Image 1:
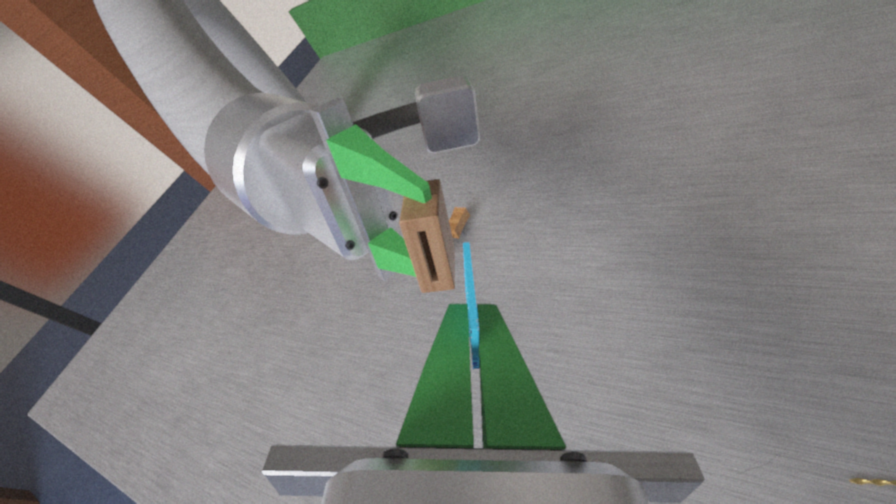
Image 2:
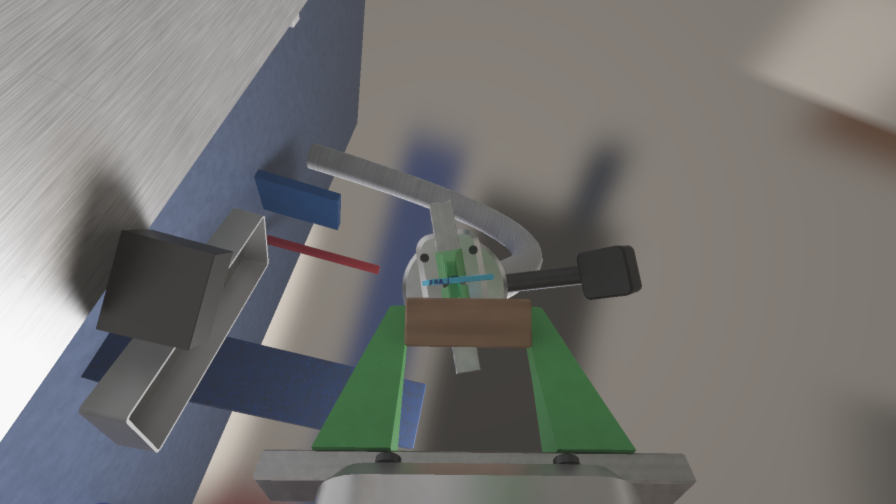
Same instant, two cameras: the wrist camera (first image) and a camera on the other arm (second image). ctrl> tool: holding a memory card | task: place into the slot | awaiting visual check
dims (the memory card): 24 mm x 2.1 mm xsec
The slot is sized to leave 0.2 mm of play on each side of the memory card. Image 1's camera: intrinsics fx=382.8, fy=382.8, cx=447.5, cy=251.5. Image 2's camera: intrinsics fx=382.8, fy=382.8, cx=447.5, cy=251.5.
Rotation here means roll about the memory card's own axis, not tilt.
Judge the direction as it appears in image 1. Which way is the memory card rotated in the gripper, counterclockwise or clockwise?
counterclockwise
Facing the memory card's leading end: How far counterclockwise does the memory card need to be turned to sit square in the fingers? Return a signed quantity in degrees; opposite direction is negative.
4
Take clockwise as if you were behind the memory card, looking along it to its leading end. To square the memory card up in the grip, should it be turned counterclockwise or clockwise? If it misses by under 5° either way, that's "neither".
neither
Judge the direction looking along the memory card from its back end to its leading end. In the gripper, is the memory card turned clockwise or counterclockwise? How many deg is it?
4° counterclockwise
